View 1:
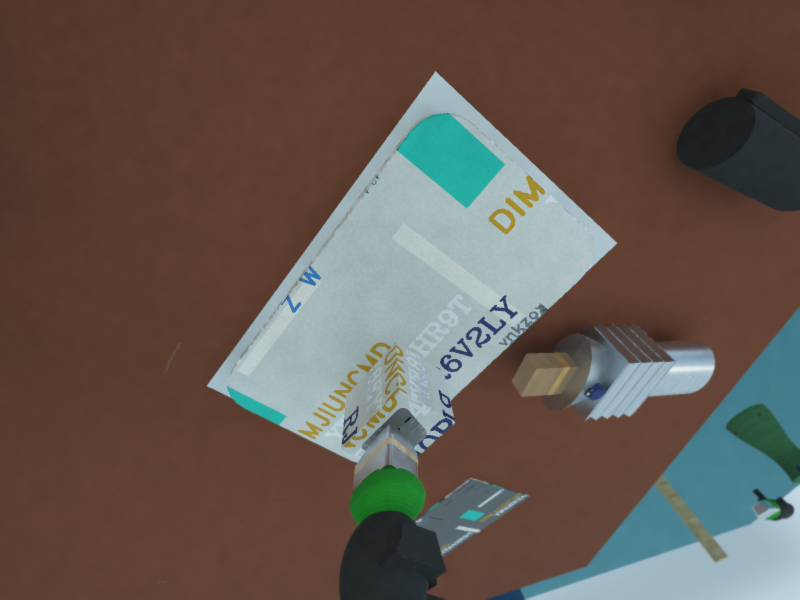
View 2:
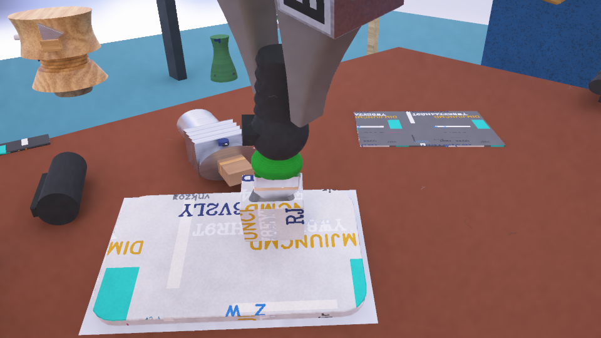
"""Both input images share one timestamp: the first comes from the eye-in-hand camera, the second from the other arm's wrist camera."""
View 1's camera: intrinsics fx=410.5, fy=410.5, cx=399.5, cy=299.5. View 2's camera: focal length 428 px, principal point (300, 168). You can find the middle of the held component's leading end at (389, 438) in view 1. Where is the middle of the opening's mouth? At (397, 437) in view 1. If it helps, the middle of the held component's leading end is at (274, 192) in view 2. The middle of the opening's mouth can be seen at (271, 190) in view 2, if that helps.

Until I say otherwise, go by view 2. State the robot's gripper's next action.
Tilt the held component's rear end 7 degrees left, pivoting on its tip. Roll it 6 degrees clockwise, as seen from its rear end. Move the held component 0.8 mm left and 1.7 mm away from the camera. Then slide it straight in.
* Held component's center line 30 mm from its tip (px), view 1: (383, 583)
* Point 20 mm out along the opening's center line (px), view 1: (402, 516)
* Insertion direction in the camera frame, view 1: [-0.05, -0.47, 0.88]
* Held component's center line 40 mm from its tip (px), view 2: (282, 100)
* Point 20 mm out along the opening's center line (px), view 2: (268, 149)
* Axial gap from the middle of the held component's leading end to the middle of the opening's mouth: 0.7 mm
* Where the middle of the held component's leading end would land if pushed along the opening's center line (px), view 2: (274, 193)
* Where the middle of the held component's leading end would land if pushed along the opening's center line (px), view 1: (389, 436)
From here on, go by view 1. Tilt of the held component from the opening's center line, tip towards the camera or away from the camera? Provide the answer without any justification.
Towards
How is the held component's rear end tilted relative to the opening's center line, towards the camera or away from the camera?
Away
